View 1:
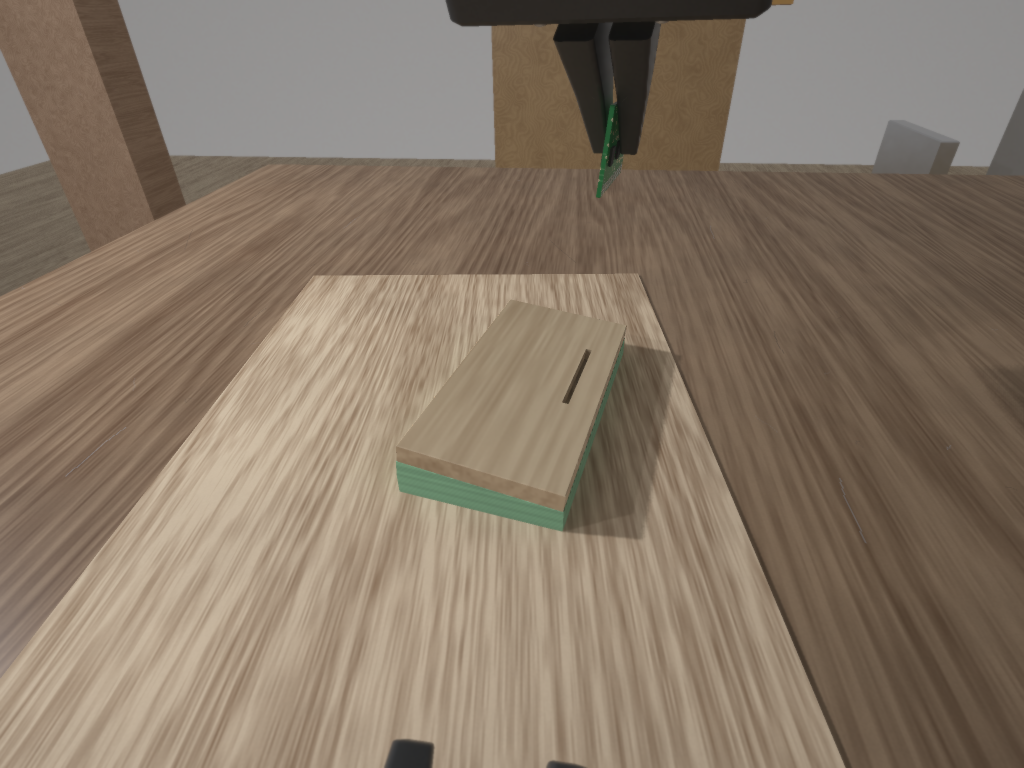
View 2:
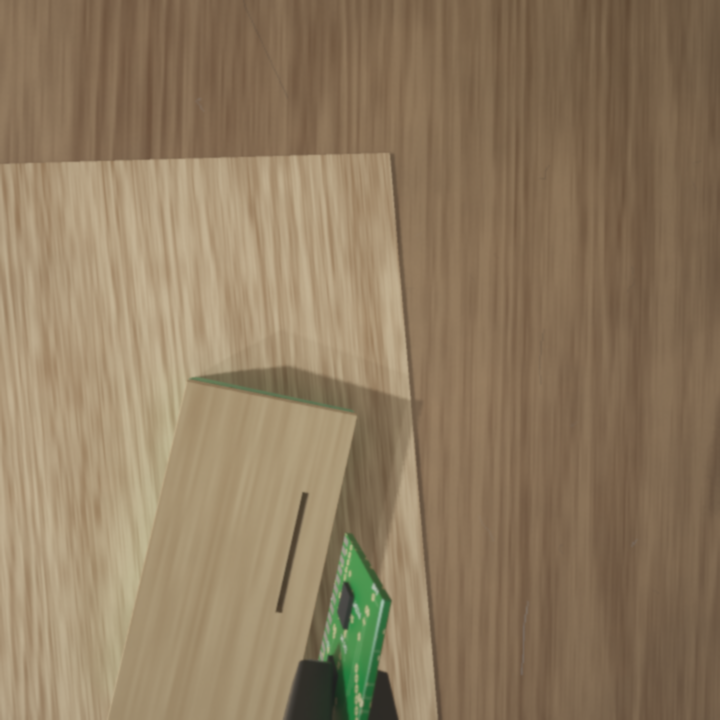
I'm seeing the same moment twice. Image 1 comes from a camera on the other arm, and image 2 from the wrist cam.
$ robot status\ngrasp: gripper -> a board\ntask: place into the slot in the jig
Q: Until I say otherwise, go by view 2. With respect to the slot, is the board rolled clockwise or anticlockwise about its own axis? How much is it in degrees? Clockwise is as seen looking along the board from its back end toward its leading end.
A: 0°
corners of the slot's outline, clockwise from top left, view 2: [302, 491], [309, 493], [282, 613], [275, 612]
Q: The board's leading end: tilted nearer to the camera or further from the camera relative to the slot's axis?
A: further
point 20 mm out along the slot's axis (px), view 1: [584, 336]
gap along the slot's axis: 80 mm
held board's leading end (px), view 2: [326, 638]
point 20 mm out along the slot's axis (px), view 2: [297, 577]
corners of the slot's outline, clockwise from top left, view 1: [586, 348], [591, 350], [568, 404], [561, 402]
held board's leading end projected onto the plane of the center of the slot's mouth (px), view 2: [294, 511]
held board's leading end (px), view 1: [609, 184]
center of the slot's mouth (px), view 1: [577, 374]
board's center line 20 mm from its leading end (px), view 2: [343, 704]
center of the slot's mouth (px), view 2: [292, 552]
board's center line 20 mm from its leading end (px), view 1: [618, 129]
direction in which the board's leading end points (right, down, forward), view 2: [-0.22, 0.02, 0.98]
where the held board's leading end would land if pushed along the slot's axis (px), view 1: [579, 356]
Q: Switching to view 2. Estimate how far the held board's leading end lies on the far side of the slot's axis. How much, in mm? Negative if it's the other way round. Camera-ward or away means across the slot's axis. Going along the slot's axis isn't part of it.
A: -15
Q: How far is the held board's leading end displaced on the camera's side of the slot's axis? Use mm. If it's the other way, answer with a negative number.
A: 15
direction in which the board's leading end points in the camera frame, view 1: [-0.08, 0.83, 0.55]
